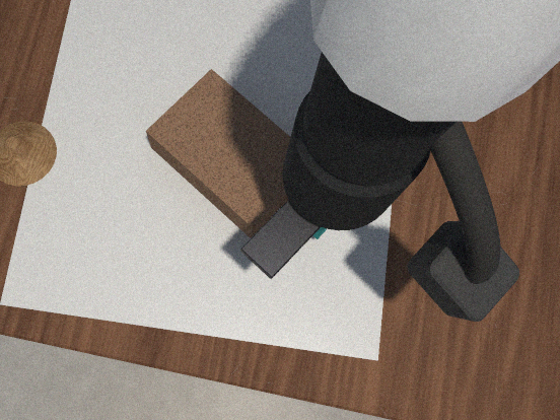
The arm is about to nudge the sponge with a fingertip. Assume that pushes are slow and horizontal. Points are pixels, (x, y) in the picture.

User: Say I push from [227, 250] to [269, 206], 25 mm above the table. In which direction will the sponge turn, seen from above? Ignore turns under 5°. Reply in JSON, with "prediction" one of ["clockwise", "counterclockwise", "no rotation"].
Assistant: {"prediction": "counterclockwise"}
